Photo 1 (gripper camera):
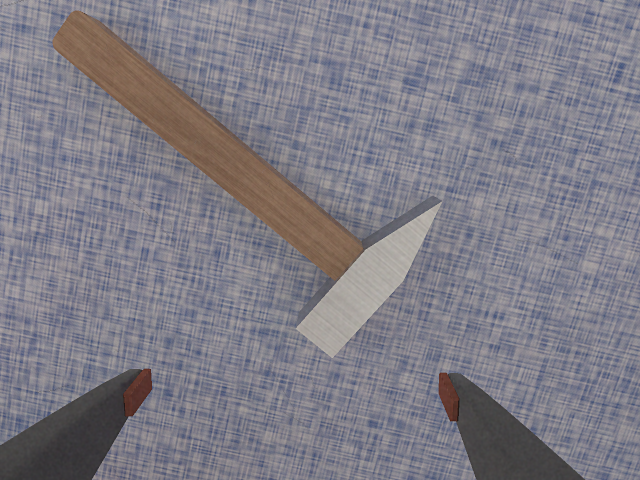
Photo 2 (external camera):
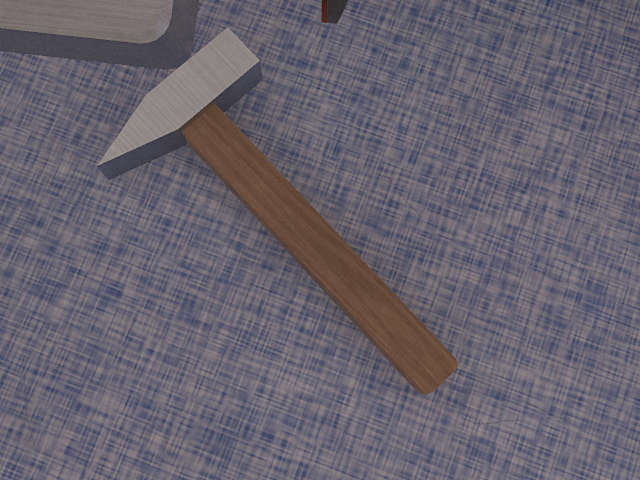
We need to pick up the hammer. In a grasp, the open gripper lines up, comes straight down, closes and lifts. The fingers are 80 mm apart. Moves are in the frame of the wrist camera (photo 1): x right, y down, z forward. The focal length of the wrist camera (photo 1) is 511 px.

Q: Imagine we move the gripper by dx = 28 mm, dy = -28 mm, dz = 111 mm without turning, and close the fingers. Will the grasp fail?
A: No
